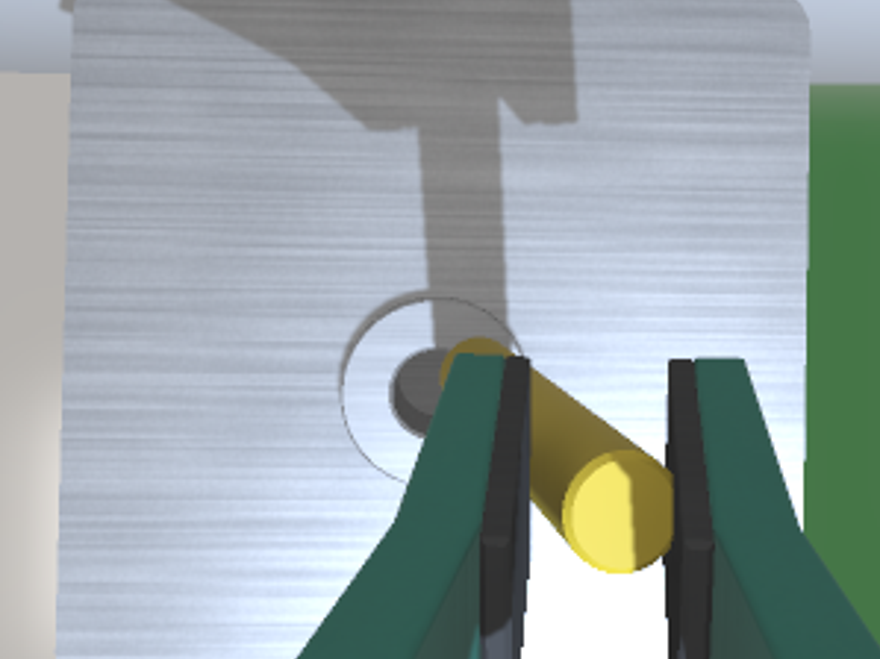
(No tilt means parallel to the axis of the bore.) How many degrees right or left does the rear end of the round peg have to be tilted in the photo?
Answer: 9° left.

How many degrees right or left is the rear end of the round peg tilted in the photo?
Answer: 9° right.

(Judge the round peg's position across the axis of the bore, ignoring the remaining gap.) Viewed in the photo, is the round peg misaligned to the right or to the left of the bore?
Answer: Right

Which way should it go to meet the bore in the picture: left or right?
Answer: Left

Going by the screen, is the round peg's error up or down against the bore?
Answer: The error is up on the screen.
